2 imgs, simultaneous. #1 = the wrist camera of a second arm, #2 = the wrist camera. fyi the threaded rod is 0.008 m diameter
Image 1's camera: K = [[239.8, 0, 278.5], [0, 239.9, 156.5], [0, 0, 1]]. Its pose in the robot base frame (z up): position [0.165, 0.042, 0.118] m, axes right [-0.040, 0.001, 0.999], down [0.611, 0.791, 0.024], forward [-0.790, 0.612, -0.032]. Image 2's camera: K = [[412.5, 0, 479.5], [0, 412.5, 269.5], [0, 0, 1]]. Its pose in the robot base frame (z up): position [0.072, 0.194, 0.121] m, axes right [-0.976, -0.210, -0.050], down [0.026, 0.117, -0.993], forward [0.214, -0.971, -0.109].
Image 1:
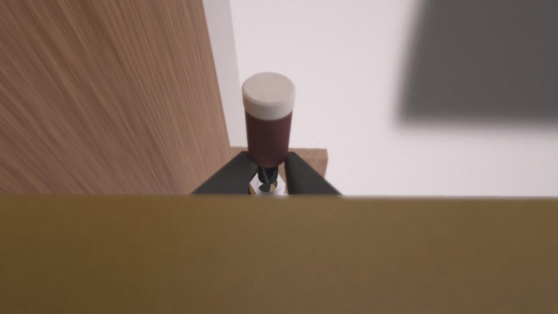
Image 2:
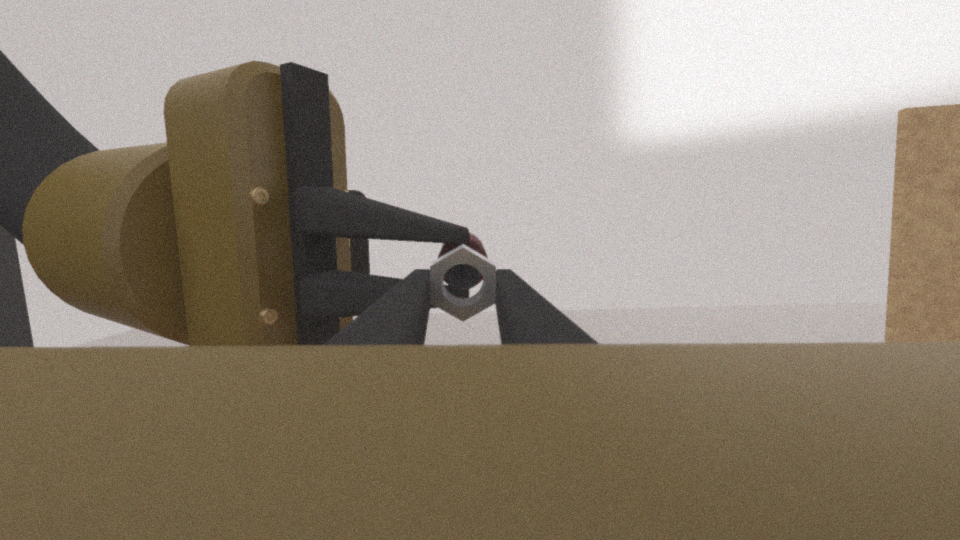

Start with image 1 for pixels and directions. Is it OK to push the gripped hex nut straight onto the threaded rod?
Yes. It's lined up and straight, so push it straight on.
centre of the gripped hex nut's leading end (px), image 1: (267, 183)
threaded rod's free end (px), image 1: (267, 176)
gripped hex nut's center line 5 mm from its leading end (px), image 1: (267, 189)
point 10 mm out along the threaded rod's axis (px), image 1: (267, 189)
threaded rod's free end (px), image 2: (462, 274)
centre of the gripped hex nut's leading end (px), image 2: (463, 278)
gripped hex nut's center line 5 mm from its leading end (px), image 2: (463, 283)
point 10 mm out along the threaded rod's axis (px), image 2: (462, 282)
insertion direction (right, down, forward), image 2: [-0.04, -0.16, 0.99]
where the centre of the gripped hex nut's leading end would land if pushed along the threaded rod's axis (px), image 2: (463, 274)
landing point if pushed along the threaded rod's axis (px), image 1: (267, 176)
